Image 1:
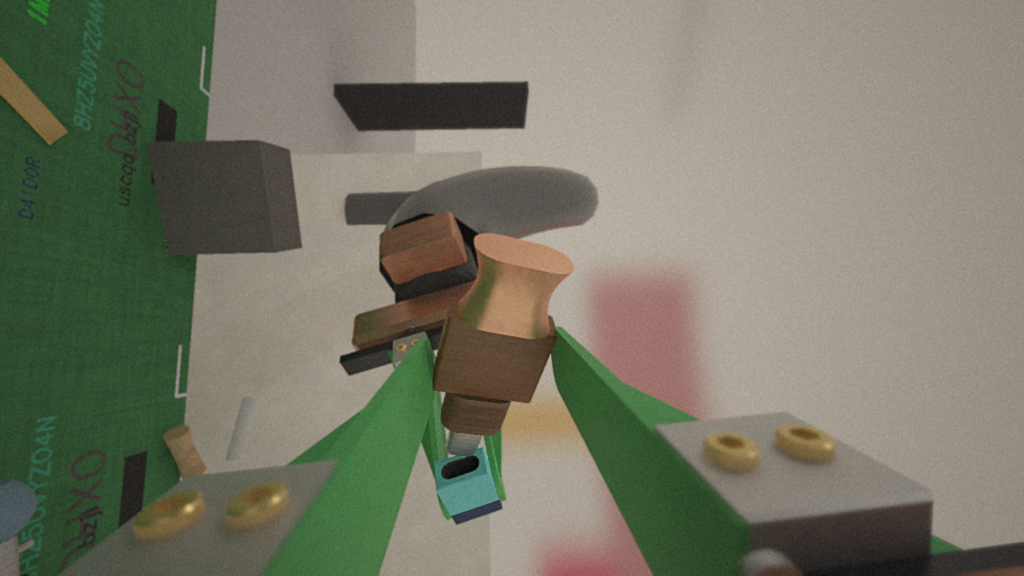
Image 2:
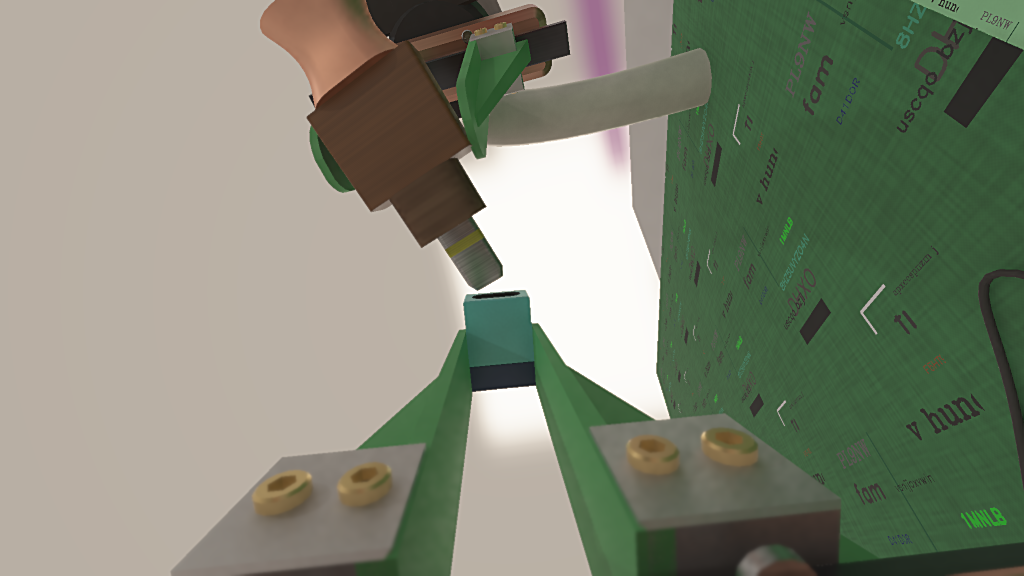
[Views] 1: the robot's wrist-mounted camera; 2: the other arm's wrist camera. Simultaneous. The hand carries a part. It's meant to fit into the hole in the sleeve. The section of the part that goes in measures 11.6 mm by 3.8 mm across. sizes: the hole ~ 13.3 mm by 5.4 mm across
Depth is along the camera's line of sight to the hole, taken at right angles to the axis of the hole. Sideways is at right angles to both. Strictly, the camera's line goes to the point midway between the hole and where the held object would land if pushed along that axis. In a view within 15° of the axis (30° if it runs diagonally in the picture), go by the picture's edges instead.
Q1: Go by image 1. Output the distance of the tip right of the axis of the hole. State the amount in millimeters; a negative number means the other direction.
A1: 2.1
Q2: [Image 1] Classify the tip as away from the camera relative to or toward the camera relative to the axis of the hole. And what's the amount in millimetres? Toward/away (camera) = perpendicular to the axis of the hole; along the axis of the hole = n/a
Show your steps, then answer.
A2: Image 1: tip at [459, 452], hole at [460, 467]
Image 2: tip at [490, 283], hole at [496, 295]
Let g be the gap along the axis, d the offset away from image 1's camera, and s the offset to the right in image 1
s ≈ 2.1 mm
In image 1 it looks 4.4 mm out along the axis: 0.56 g + 0.83 d - 0.01 s = 4.4
In image 2 it looks 3.6 mm out along the axis: 0.98 g - 0.2 d - 0.05 s = 3.6
Solving: g = 4.3 mm, d = 2.4 mm
So: away, 2.4 mm
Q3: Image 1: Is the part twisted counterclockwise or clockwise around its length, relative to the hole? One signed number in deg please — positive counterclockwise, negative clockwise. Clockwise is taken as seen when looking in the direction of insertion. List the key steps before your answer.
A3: Across its tip, its midline runs from [447, 450] to [471, 453]
Matched to the hole, that would run from [447, 452] to [471, 451]
So it's rolled about 8° clockwise
So: -8
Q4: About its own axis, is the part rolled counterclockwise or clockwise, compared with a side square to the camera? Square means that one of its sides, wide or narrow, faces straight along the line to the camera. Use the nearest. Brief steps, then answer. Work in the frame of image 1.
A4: Across its tip, its midline runs from [447, 450] to [471, 453]
Square to the camera, that would run from [448, 448] to [471, 455]
So it's rolled about 15° counterclockwise
So: counterclockwise
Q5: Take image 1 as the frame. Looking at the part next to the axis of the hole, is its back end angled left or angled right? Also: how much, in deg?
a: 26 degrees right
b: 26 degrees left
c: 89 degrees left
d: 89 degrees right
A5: a
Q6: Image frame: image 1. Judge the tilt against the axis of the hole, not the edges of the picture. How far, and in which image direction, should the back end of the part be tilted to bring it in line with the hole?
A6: 26° to the left
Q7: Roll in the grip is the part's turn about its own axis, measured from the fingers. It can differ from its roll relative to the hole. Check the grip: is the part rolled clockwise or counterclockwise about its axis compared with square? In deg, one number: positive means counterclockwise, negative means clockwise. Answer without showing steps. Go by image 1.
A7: 0
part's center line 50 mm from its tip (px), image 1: [495, 343]
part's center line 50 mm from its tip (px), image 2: [387, 121]
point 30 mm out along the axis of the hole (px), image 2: [487, 190]
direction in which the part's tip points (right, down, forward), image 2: [0.52, 0.83, 0.21]
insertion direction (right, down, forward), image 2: [0.08, 0.98, 0.20]
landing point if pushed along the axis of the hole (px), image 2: [491, 297]
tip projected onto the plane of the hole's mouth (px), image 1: [462, 458]
